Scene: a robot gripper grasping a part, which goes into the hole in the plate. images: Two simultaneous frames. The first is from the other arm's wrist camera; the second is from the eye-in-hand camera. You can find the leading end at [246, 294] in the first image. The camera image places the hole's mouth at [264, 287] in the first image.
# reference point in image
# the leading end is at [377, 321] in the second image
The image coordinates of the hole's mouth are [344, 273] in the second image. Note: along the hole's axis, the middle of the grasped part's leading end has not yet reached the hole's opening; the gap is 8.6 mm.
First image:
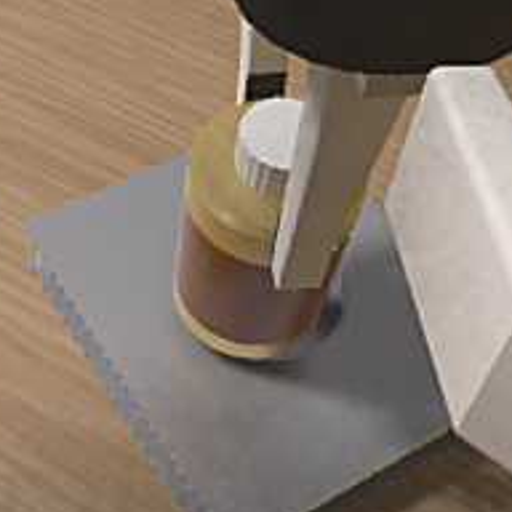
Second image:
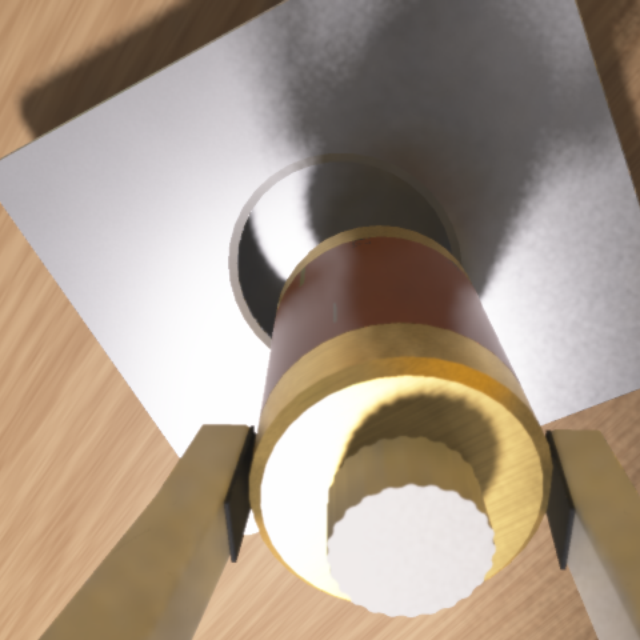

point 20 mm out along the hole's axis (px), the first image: [273, 250]
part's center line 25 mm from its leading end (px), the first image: [256, 252]
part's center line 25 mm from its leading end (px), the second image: [384, 370]
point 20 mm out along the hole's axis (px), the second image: [337, 304]
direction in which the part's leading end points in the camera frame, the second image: [-0.06, -0.48, 0.88]
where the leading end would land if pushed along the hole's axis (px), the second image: [378, 308]
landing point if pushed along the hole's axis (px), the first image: [243, 309]
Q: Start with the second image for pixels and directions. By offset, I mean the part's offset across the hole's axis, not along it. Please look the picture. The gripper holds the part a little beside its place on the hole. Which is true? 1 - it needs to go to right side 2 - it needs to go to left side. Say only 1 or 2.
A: 2
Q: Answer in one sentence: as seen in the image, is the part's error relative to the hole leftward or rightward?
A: Its error is rightward.
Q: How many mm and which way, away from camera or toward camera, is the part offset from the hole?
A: 7.3 mm away from the camera.
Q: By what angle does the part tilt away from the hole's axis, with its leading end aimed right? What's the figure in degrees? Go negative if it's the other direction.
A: -5
